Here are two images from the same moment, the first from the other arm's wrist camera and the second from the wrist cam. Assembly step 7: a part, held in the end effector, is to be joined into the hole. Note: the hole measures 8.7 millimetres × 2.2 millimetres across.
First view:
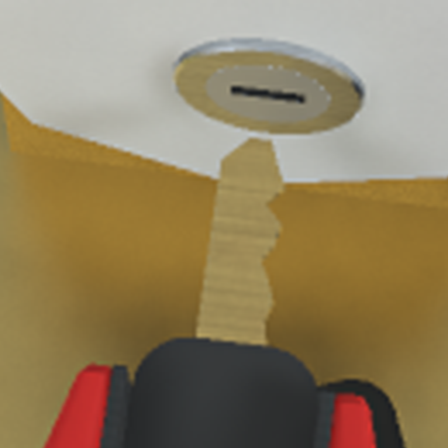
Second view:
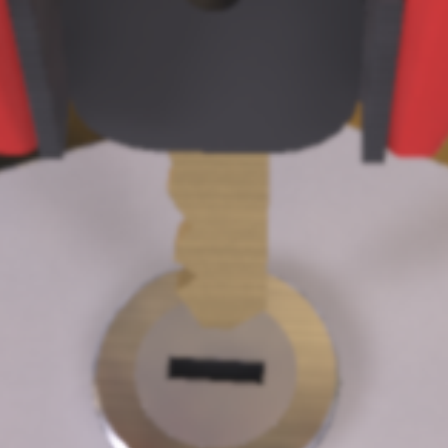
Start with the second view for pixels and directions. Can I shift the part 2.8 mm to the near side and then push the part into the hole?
No. Swing the part's tail end 10 deg to the near side, pivoting on its tip. Turn it 3 deg clockwise, as seen from its tail end. Then make that move, and slide it straight in.
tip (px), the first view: [261, 140]
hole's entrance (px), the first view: [267, 94]
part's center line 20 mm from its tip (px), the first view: [238, 310]
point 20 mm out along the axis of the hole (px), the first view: [244, 254]
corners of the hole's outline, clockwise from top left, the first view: [230, 85], [305, 94], [304, 103], [230, 93]
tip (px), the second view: [217, 319]
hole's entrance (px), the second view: [215, 370]
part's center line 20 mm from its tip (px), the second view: [215, 170]
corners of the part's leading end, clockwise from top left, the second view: [203, 309], [232, 310], [231, 329], [202, 328]
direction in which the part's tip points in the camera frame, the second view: [0.00, 0.68, 0.73]
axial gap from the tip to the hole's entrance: 4.7 mm
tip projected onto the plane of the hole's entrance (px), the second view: [218, 341]
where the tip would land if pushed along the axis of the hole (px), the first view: [266, 104]
